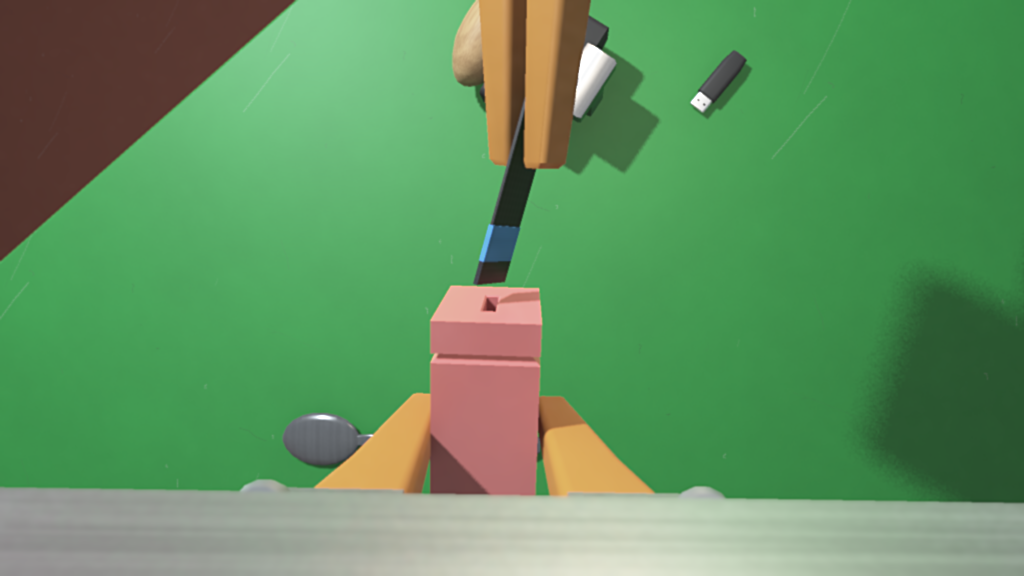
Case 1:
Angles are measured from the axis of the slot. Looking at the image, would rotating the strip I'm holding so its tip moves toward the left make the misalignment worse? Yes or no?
Yes
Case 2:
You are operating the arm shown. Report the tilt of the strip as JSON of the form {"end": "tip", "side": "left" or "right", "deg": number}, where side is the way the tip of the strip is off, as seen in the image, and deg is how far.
{"end": "tip", "side": "left", "deg": 14}
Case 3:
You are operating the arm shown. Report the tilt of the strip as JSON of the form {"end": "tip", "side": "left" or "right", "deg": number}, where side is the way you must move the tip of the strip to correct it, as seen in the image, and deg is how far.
{"end": "tip", "side": "right", "deg": 14}
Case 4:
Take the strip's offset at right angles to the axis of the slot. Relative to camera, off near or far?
Far
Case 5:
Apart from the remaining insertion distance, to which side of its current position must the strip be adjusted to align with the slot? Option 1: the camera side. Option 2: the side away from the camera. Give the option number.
1
